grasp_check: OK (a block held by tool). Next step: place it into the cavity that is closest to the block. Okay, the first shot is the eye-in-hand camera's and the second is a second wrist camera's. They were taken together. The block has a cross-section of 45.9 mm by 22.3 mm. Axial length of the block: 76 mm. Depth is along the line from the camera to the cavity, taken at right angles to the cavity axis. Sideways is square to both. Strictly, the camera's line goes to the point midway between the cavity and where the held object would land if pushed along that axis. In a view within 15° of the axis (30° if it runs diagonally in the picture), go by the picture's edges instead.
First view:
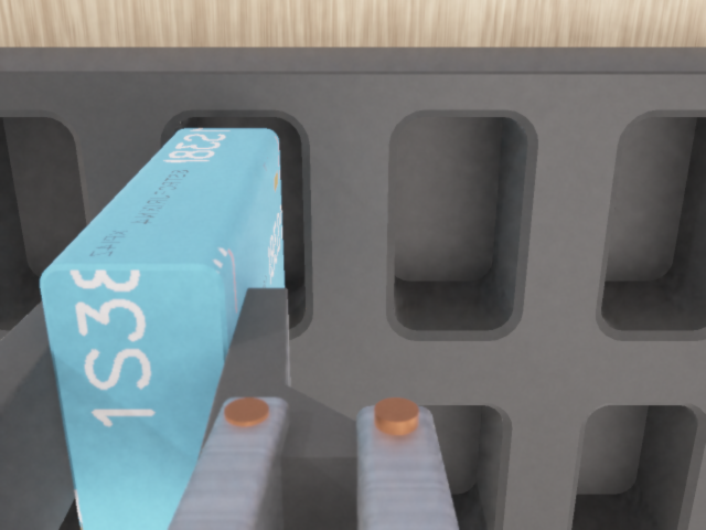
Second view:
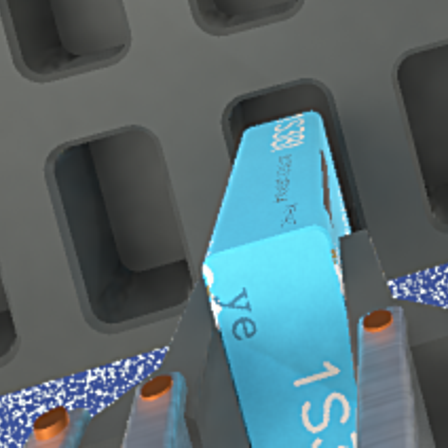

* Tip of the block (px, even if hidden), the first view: [232, 230]
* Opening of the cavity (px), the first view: [240, 232]
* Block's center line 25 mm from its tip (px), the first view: [213, 274]
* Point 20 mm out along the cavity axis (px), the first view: [227, 265]
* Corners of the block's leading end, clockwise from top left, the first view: [175, 130], [276, 130], [283, 321], [192, 321]
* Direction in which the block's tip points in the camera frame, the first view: [0.00, -0.38, 0.93]
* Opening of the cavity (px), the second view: [295, 180]
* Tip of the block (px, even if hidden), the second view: [300, 197]
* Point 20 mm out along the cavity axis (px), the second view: [294, 208]
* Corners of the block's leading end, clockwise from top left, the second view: [243, 131], [317, 110], [356, 262], [283, 284]
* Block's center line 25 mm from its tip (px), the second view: [299, 236]
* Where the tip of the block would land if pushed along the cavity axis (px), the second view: [300, 189]
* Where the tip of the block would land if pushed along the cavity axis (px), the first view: [236, 221]

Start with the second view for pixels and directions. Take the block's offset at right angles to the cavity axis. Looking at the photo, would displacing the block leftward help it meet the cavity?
Yes

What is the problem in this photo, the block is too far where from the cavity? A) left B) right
B

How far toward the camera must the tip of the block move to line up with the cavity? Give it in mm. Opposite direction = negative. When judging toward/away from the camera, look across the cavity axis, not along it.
2.4

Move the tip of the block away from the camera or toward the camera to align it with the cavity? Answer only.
Toward

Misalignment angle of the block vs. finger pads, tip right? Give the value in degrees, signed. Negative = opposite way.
0

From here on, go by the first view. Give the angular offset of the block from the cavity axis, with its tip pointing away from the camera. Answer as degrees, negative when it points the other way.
0
